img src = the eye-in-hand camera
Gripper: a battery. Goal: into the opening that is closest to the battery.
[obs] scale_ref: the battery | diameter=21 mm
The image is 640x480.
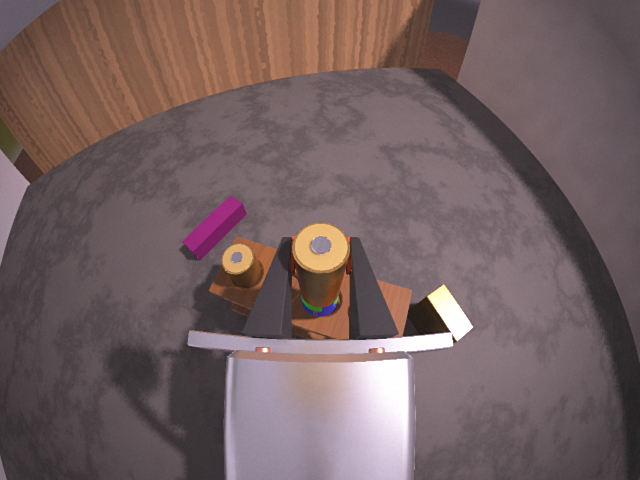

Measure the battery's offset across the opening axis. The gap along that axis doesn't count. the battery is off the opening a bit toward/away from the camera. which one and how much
toward, 3 mm

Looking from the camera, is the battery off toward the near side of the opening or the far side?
Near side

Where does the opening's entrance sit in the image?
(323, 298)

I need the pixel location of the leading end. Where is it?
(319, 299)

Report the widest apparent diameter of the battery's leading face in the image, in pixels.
35

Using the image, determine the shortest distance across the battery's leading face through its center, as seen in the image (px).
33

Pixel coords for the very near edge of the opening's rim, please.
(323, 315)

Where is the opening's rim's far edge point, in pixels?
(323, 283)

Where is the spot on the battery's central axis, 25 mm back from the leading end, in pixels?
(319, 286)

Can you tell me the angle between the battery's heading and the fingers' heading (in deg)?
91

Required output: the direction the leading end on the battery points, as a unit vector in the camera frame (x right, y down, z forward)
[-0.01, 0.49, 0.87]

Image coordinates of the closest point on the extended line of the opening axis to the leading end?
(323, 295)

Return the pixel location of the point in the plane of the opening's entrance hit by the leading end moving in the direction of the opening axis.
(319, 303)
